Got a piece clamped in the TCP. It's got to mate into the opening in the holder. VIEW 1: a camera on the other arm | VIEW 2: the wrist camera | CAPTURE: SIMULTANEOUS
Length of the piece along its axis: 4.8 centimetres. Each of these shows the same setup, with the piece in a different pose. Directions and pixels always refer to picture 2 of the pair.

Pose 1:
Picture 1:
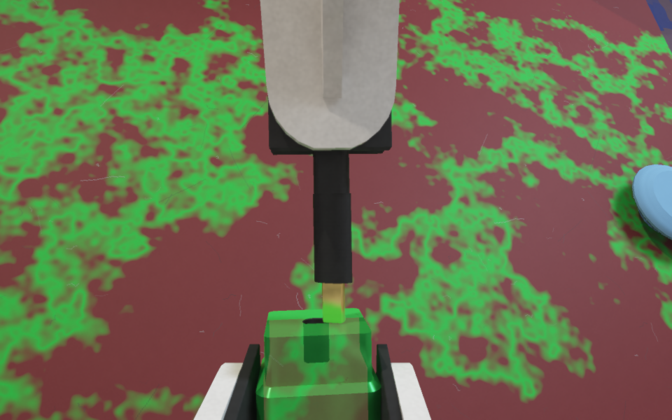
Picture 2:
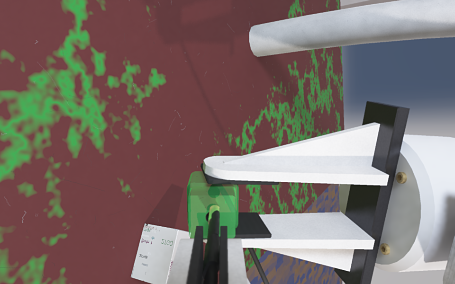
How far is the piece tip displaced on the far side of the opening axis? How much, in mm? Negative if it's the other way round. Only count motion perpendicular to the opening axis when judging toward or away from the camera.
-3.3
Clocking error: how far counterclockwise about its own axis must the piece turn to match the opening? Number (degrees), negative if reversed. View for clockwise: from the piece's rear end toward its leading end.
20.3
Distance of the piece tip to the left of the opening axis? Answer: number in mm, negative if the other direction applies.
-0.9
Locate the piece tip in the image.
(214, 209)

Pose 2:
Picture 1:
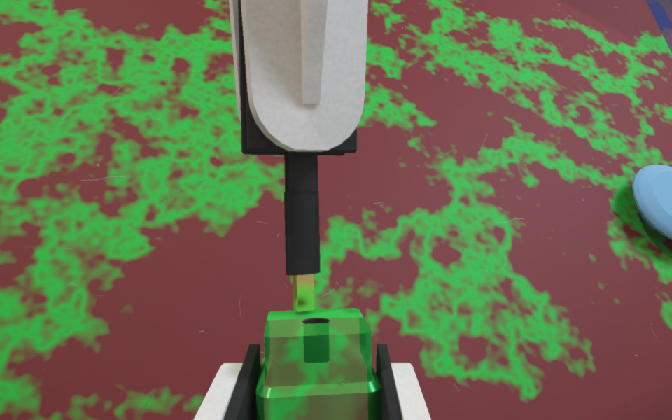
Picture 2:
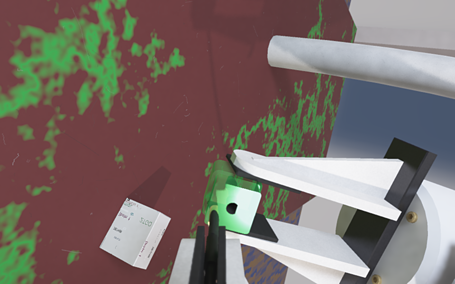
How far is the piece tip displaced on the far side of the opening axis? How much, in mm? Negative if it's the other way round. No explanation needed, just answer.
0.2
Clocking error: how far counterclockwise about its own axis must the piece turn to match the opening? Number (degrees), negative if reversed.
-18.9
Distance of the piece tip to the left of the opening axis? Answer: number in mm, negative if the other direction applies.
6.6
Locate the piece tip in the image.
(214, 209)

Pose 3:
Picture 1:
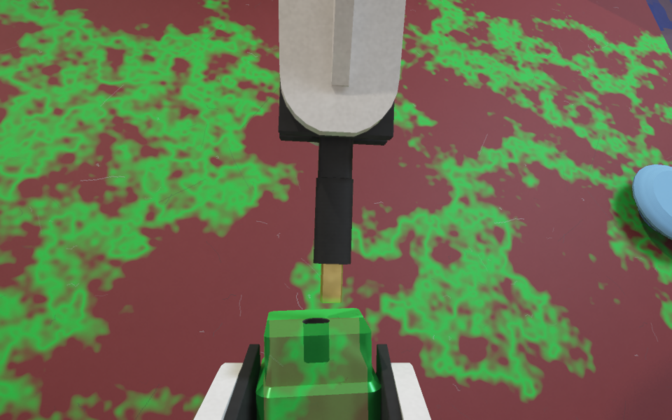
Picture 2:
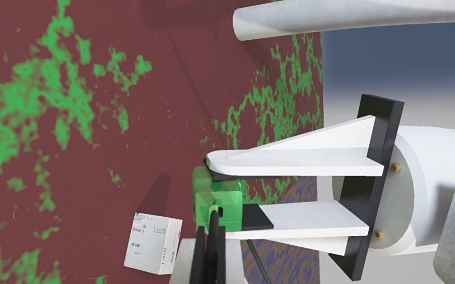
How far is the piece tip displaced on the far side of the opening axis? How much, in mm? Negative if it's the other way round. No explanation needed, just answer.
-3.0
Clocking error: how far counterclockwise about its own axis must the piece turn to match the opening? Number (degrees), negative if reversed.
0.0
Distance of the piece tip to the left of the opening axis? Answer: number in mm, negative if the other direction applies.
1.4
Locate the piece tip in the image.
(214, 209)

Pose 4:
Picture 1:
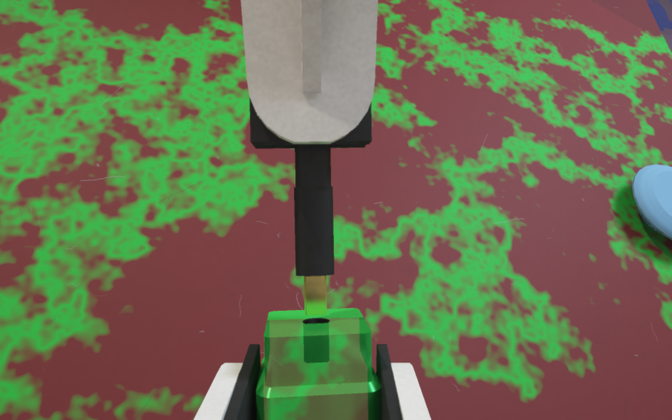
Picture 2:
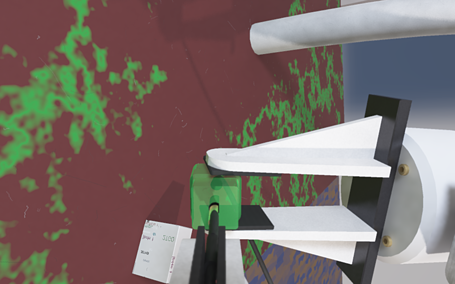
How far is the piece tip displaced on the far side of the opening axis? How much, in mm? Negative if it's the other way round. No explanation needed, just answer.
0.0
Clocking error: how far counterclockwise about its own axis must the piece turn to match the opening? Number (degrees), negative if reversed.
0.0
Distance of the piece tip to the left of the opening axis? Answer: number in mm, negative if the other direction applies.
0.0
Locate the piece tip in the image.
(214, 209)

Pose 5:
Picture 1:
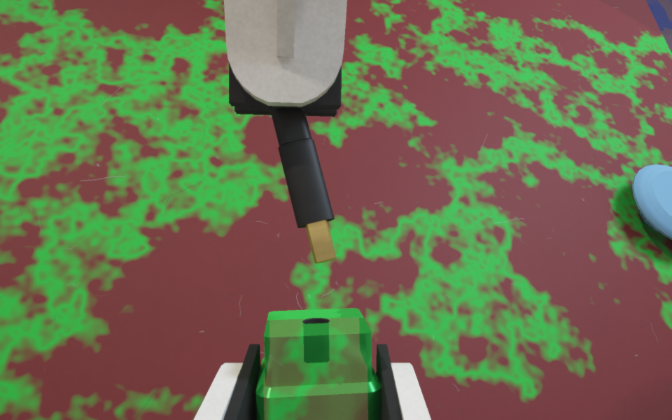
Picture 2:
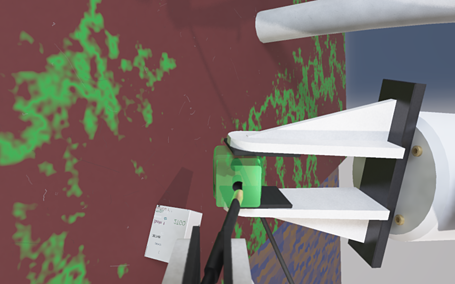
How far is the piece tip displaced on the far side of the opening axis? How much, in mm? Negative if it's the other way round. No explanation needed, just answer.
-2.0
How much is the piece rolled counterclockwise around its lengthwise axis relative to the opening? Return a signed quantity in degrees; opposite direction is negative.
0.0
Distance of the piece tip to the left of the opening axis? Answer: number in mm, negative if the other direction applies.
-0.3
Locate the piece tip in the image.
(239, 193)
